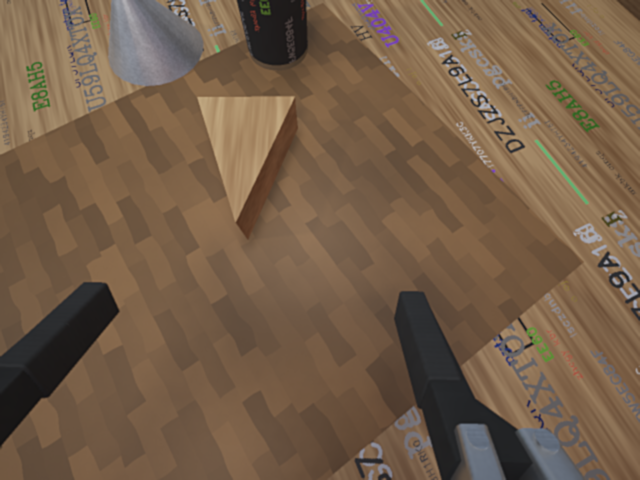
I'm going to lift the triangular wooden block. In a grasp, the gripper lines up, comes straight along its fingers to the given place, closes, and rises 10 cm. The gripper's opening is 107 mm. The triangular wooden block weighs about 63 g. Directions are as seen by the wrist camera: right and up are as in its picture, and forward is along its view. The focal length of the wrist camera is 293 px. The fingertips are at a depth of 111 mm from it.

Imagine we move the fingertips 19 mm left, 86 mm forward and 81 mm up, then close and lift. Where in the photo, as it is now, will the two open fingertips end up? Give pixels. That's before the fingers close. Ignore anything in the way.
(176, 152) and (334, 156)

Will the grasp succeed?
Yes.
